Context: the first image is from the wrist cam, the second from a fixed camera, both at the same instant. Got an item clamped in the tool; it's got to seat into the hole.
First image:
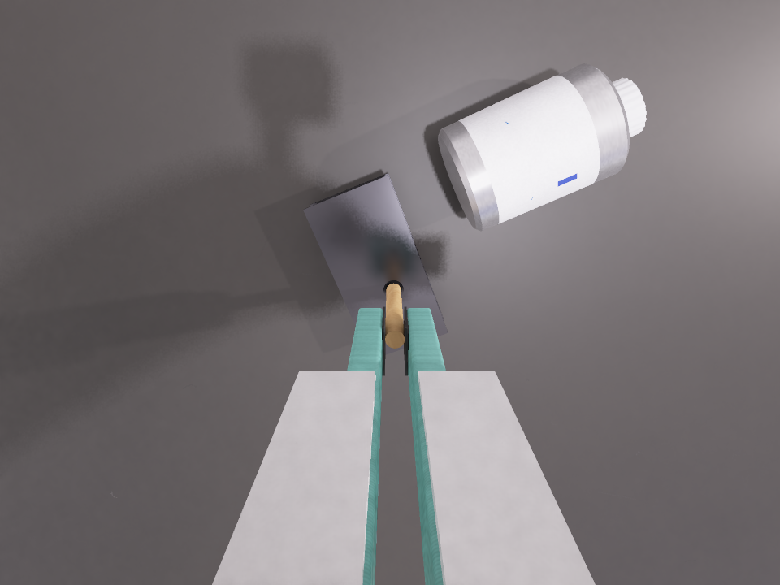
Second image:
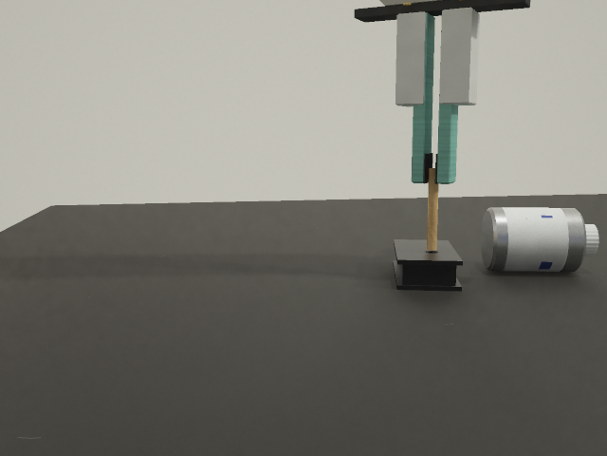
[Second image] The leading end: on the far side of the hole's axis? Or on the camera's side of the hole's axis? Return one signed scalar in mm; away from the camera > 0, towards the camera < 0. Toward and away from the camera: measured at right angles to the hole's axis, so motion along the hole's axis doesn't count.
0.3
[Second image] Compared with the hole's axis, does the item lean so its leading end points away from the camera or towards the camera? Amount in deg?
0°
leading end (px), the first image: (393, 290)
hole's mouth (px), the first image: (393, 289)
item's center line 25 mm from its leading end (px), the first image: (394, 309)
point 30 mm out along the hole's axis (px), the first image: (394, 313)
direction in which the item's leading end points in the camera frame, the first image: [0.00, -0.32, 0.95]
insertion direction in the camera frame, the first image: [0.00, -0.32, 0.95]
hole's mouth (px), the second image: (431, 251)
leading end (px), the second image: (431, 249)
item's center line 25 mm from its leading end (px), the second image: (432, 212)
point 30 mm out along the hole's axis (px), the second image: (432, 207)
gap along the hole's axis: 1.5 mm
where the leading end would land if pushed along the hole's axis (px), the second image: (431, 251)
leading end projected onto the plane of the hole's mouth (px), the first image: (393, 289)
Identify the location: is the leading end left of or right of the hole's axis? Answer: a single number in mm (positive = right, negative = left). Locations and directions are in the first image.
0.0
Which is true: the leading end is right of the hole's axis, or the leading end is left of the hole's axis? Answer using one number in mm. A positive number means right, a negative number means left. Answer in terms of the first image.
0.0
